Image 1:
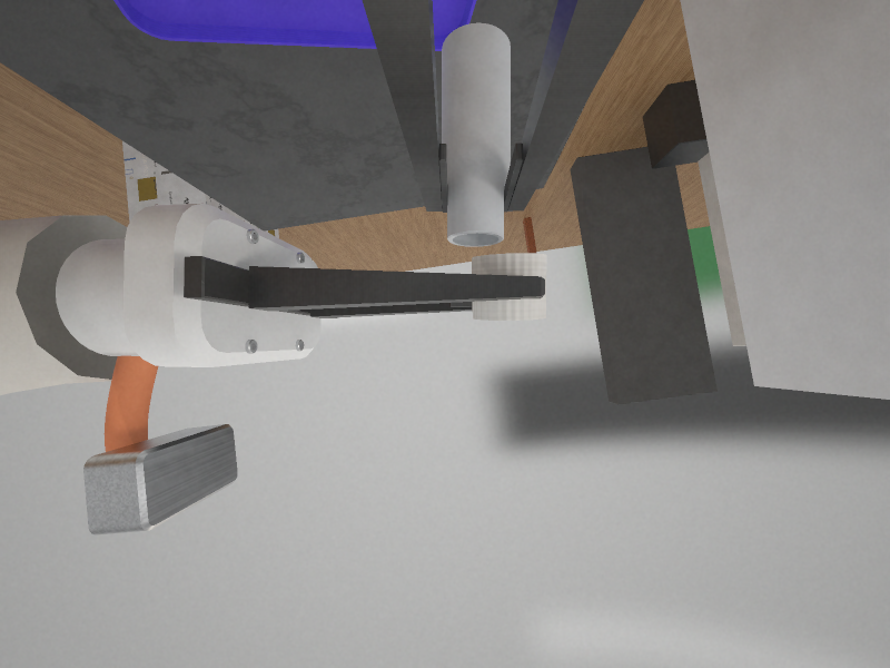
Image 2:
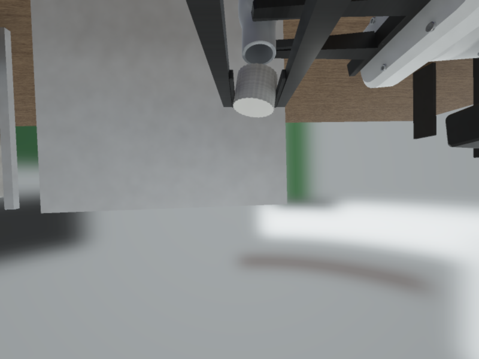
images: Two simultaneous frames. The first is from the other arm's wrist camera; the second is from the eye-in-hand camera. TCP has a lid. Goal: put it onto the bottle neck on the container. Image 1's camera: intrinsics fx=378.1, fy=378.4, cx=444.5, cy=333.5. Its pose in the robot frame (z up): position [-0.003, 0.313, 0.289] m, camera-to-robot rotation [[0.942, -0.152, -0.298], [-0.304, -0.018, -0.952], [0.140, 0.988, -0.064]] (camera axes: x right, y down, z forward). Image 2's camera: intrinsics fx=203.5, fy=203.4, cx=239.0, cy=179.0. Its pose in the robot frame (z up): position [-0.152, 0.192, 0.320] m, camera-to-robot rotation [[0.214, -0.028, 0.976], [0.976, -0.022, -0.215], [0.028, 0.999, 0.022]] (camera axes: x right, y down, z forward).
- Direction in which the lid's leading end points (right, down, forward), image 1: [-0.02, -0.99, -0.11]
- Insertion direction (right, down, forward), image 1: [0.00, -1.00, 0.02]
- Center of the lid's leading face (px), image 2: (257, 77)
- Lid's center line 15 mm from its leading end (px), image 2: (254, 98)
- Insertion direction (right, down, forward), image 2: [0.00, -0.99, 0.12]
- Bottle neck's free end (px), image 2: (258, 54)
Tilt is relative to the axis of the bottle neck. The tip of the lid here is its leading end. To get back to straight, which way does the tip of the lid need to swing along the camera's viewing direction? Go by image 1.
Away from the camera
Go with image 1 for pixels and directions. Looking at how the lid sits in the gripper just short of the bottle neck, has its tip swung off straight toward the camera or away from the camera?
Its tip has swung 8° toward the camera.
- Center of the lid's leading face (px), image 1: (508, 256)
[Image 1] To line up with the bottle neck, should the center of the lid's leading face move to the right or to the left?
Left
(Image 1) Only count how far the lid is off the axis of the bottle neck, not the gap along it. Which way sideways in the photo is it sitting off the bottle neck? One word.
right
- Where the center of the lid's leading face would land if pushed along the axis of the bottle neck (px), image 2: (257, 68)
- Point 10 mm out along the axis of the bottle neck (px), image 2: (259, 70)
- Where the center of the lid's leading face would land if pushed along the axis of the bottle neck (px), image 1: (508, 239)
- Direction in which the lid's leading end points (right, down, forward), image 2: [0.14, -0.98, 0.11]
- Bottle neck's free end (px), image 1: (475, 240)
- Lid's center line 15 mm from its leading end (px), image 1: (508, 298)
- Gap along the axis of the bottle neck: 6 mm
